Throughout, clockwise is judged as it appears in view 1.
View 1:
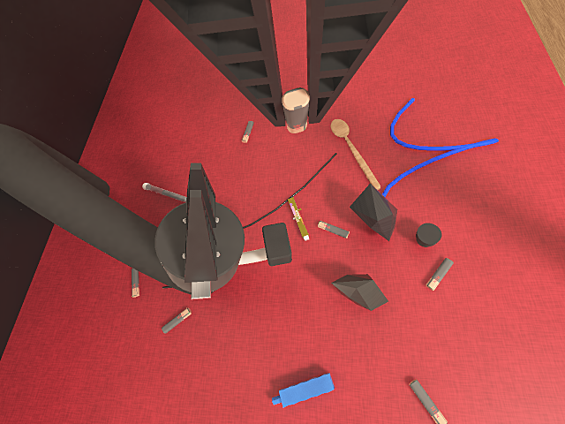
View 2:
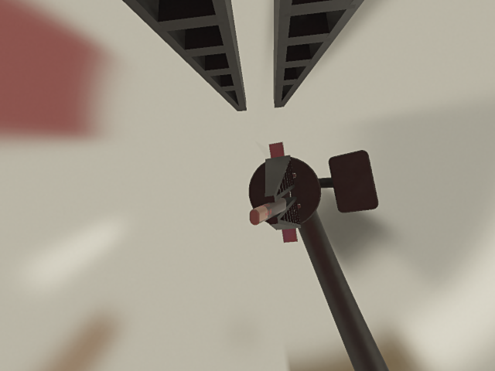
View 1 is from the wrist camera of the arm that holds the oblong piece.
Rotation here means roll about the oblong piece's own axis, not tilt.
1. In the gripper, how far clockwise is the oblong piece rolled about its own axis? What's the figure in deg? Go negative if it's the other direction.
-11

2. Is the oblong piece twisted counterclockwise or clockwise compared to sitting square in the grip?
Counterclockwise

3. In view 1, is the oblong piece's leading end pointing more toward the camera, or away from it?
Away
